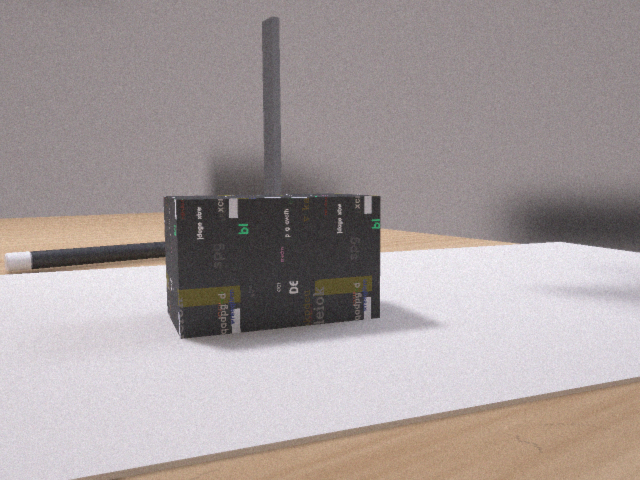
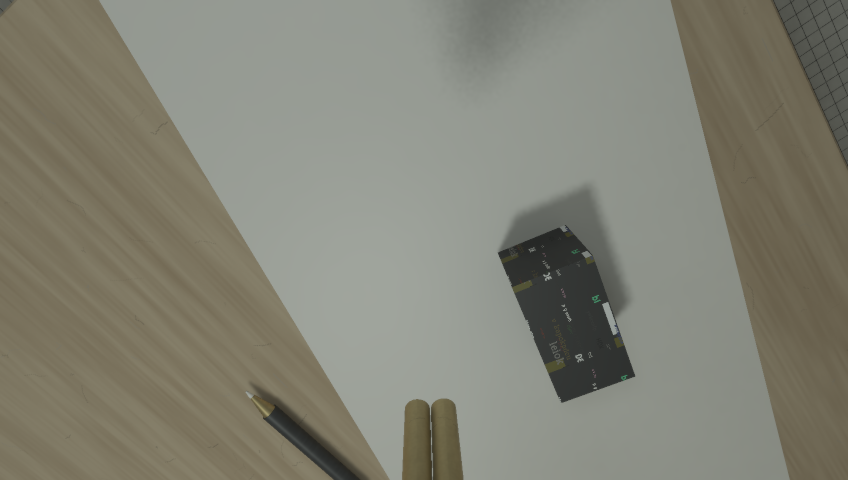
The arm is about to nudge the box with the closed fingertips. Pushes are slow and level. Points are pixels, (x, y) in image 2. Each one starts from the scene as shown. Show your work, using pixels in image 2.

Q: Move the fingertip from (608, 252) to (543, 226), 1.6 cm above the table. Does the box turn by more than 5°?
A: Center of mass: (563, 311)
Looking along the push, its line passes 3.8 cm right of the center of mass.
Pushing on the right turns it counterclockwise.
Answer: Yes.

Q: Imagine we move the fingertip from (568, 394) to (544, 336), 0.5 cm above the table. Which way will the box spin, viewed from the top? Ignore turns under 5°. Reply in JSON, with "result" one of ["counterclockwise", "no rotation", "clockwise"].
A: Center of mass: (563, 311)
Looking along the push, its line passes 1.4 cm left of the center of mass.
Pushing on the left turns it clockwise.
Answer: {"result": "clockwise"}
